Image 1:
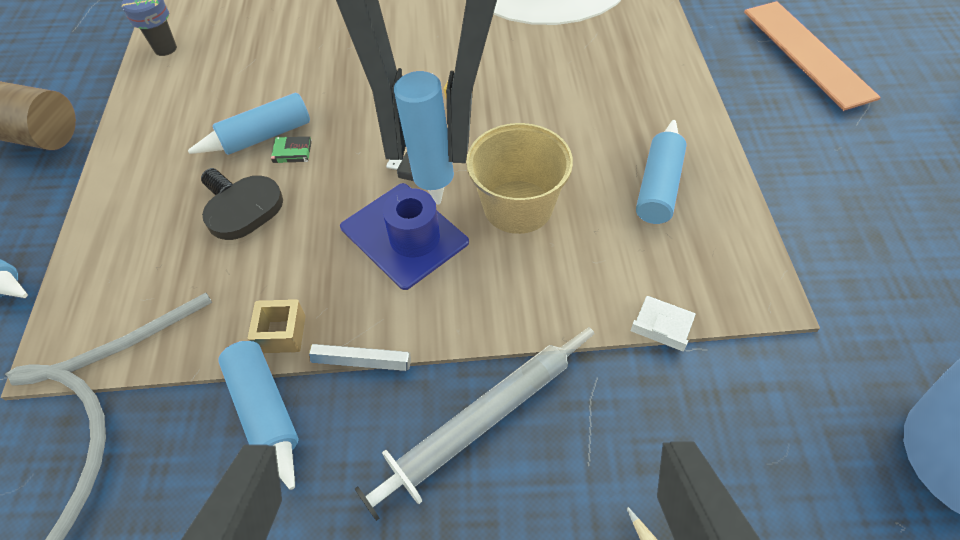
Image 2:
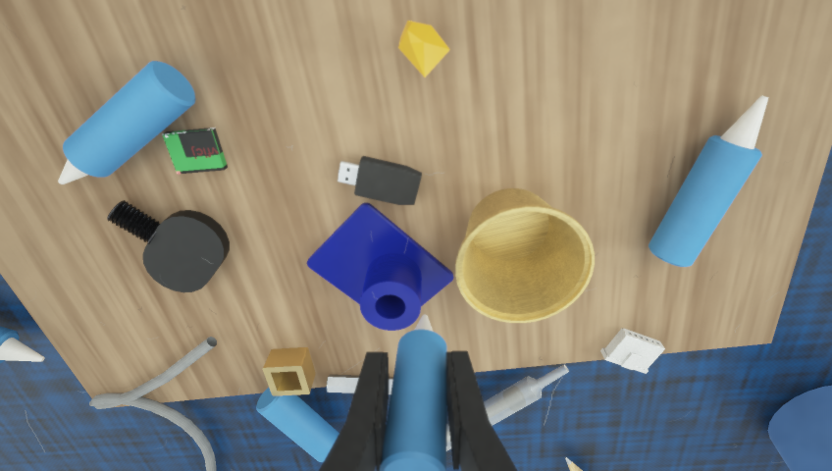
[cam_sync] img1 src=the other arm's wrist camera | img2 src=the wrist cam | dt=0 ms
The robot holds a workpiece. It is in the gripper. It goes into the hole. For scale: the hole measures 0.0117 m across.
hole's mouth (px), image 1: (409, 208)
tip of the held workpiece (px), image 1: (438, 202)
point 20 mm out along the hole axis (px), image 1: (403, 176)
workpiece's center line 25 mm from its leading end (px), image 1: (430, 160)
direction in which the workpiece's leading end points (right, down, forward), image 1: [0.08, 0.58, 0.81]
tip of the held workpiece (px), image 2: (424, 316)
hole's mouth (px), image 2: (390, 307)
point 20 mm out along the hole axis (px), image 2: (385, 343)
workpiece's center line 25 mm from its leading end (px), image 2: (421, 366)
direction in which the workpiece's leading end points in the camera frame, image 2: [0.06, -0.48, 0.88]
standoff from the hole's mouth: 5 mm
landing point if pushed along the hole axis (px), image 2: (424, 308)
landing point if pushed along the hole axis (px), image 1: (439, 210)

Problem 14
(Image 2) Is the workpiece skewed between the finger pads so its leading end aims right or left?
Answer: right

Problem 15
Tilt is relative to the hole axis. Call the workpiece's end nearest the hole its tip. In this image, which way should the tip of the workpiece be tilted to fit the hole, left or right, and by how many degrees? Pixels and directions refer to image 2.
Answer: Left, 2 degrees

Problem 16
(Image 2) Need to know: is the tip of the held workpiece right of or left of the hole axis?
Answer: right

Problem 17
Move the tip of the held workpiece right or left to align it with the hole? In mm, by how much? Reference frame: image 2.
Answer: 13 mm left

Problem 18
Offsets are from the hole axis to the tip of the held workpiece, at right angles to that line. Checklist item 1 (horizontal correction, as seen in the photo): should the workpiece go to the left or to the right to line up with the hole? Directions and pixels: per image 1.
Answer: Left

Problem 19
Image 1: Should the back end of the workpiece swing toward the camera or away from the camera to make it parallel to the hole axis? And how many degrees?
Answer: 1° toward

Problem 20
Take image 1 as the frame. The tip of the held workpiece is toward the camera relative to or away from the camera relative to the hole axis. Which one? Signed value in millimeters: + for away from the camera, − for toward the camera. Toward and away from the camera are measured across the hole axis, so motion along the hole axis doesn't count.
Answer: -4
